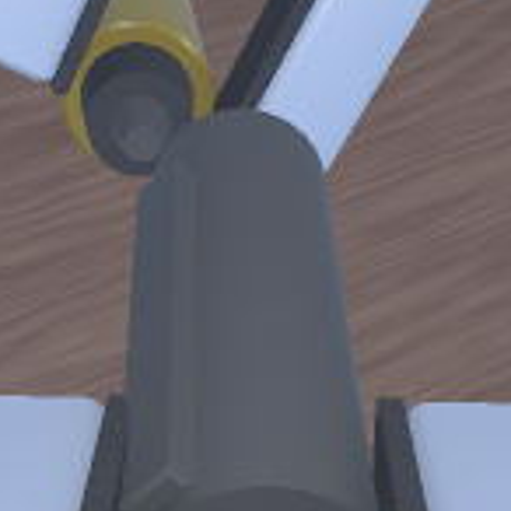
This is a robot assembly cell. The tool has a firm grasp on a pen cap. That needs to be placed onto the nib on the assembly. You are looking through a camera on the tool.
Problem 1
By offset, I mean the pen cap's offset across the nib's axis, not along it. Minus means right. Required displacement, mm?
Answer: 9.6 mm
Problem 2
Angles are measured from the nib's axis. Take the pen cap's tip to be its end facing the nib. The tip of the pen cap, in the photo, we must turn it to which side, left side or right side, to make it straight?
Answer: left
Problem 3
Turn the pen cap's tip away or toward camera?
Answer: away
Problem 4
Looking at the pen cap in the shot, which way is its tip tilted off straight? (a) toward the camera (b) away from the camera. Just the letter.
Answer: a
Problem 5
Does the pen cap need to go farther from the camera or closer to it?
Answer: Farther from the camera, by 0.9 mm.
